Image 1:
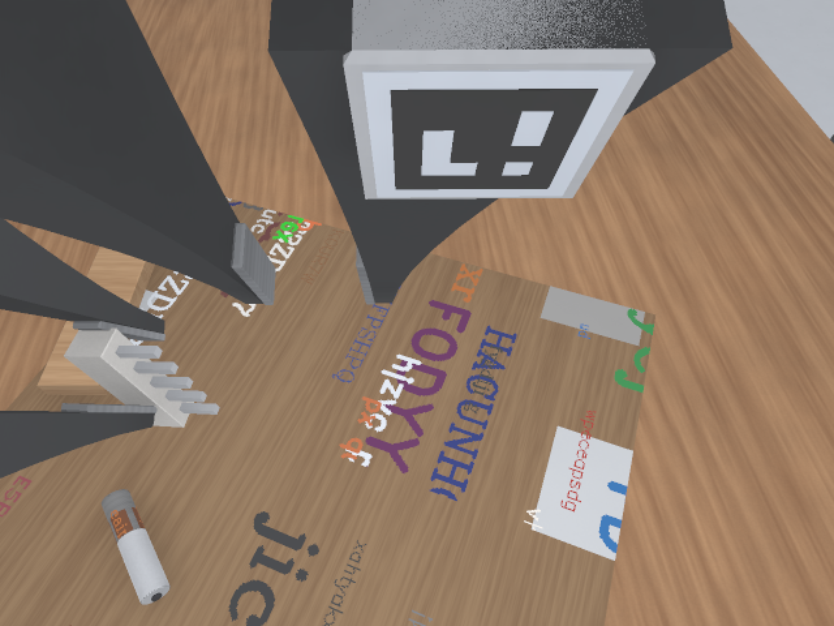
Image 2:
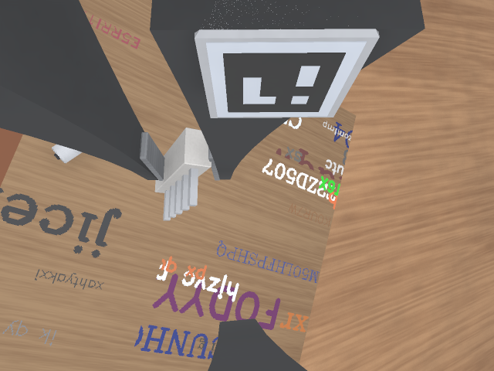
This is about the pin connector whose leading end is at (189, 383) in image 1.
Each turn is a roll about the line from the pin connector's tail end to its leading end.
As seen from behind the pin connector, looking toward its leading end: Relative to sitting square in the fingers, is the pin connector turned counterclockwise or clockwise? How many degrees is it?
Counterclockwise, 26.6°
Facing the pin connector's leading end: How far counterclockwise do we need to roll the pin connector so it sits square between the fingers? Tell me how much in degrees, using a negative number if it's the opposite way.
26.6
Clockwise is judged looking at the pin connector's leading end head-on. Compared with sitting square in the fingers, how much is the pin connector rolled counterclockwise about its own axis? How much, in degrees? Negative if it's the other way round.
-26.6
